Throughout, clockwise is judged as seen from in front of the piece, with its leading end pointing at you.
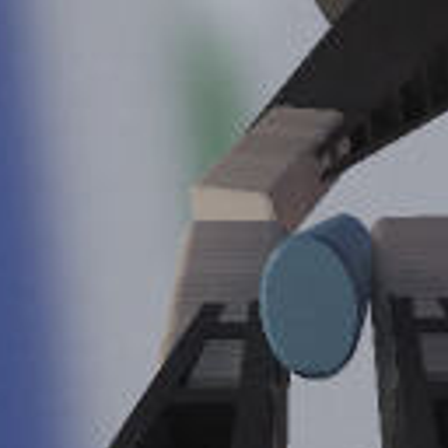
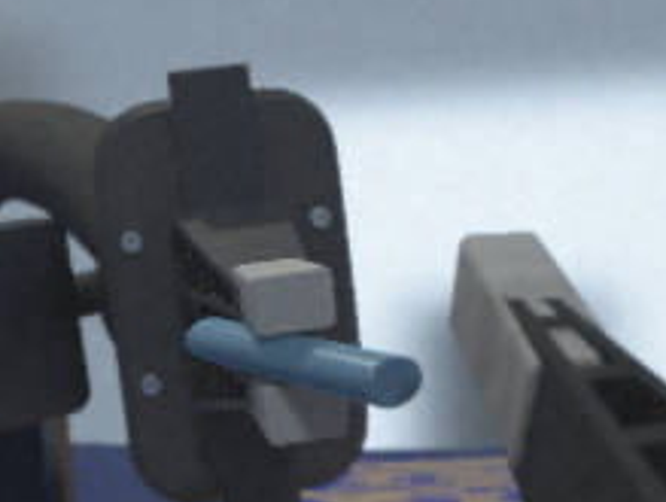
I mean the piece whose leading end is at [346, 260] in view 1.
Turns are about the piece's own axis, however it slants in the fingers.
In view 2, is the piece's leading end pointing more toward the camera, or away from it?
Toward

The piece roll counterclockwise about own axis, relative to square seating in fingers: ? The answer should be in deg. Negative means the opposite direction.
-5
